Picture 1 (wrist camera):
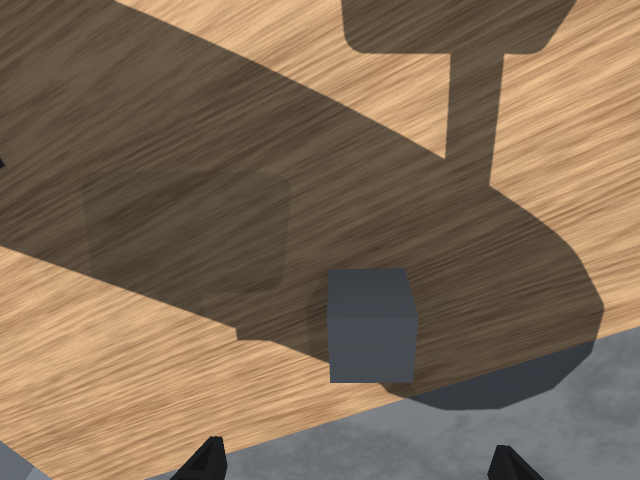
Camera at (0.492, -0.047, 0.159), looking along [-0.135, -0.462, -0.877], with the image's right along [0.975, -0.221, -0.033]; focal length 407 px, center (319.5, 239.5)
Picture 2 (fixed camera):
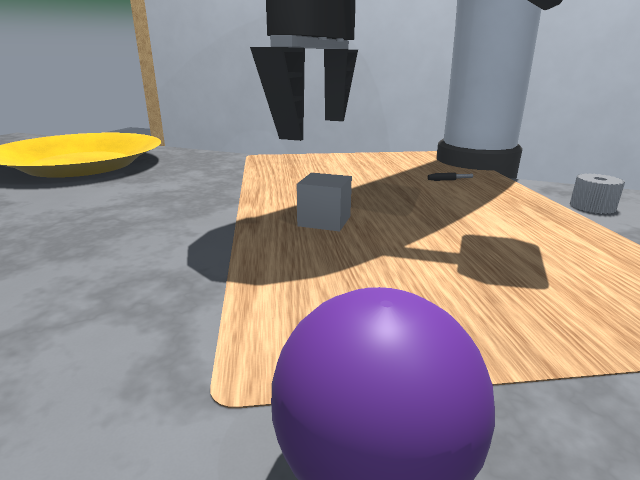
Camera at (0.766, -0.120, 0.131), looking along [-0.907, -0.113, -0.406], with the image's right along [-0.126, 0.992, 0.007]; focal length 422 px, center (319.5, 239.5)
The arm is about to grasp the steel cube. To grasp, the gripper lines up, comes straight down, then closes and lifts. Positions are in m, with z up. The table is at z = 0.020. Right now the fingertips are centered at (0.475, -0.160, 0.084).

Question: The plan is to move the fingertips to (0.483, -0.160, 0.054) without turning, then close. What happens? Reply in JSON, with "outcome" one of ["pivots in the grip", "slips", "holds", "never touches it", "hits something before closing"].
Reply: {"outcome": "never touches it"}

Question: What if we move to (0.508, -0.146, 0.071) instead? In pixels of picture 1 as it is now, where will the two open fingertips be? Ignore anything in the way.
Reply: (321, 373) and (589, 379)

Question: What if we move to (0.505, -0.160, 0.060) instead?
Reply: (324, 376) and (559, 382)
